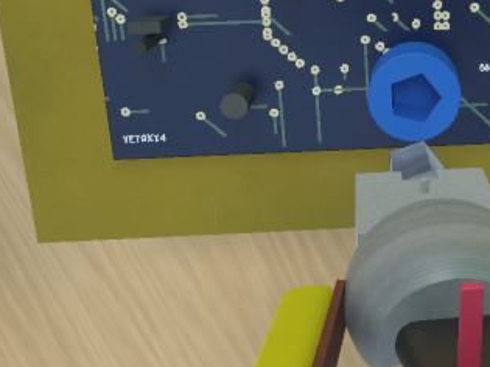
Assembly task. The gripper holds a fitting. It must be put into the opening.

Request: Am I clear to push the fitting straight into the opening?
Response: No. Swing the fitting's back end 6° left, pivoting on its leading end. Turn it 3° counterclockwise, as seen from its back end. Move the fitting 2 mm closer to the camera. Then slide it straight in.
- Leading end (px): (413, 166)
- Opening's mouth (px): (414, 98)
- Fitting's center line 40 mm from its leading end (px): (452, 329)
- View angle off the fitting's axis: 26°
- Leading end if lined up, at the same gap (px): (413, 157)
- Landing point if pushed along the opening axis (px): (414, 105)
